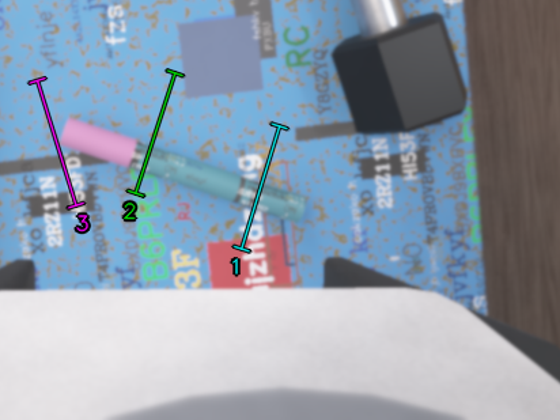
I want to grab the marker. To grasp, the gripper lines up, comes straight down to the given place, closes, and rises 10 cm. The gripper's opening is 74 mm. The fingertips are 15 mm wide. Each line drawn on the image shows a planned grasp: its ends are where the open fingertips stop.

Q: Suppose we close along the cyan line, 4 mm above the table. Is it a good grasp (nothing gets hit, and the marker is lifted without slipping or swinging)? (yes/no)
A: yes
